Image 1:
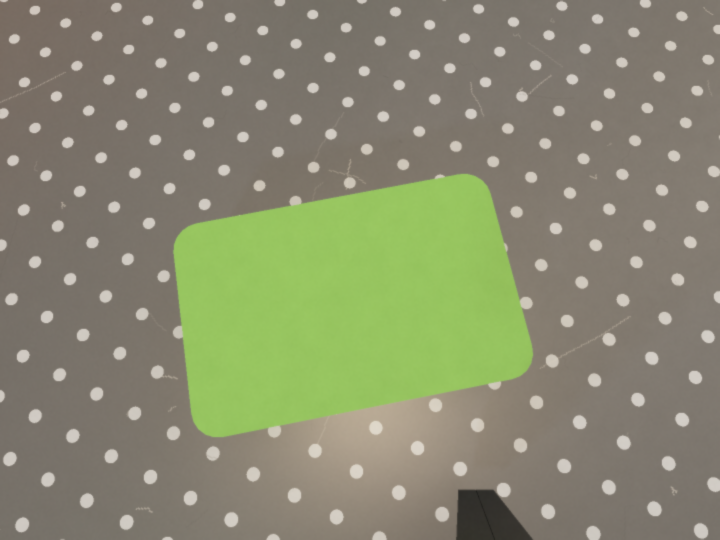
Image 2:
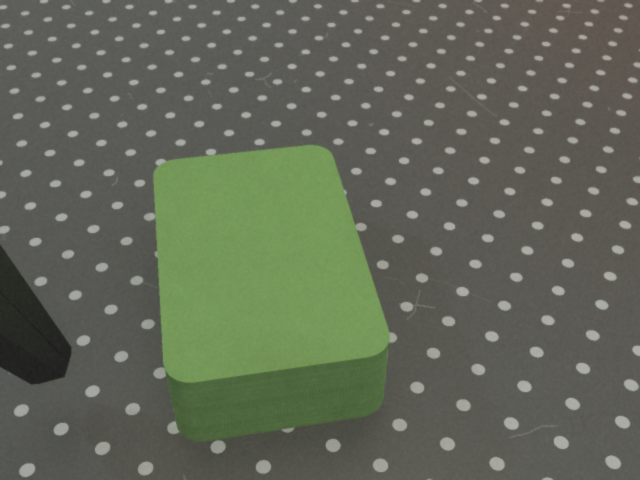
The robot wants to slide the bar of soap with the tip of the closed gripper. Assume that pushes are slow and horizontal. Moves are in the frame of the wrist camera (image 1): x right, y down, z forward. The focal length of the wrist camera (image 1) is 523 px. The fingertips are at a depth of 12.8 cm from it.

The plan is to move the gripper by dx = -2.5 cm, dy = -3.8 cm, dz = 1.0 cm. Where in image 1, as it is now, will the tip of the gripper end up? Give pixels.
[370, 340]

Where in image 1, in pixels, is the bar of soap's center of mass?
[349, 306]

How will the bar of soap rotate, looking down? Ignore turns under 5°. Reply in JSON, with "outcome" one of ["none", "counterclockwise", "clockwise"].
{"outcome": "none"}
